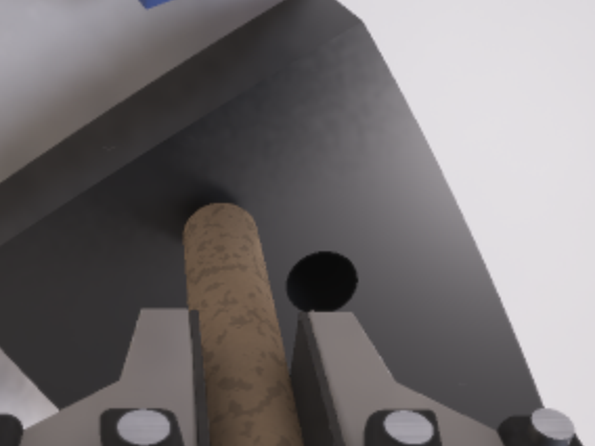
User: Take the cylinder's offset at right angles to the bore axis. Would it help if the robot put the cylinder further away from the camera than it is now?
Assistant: Yes
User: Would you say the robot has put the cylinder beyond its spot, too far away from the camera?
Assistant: No
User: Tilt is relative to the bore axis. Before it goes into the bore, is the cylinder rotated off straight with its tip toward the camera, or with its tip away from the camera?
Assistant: It's rotated with its tip toward the camera.
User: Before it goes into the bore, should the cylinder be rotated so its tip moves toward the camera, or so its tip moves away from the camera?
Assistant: It should be rotated so its tip moves away from the camera.
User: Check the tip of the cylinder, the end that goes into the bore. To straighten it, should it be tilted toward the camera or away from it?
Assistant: Away from it
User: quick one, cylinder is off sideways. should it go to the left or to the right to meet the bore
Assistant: to the right
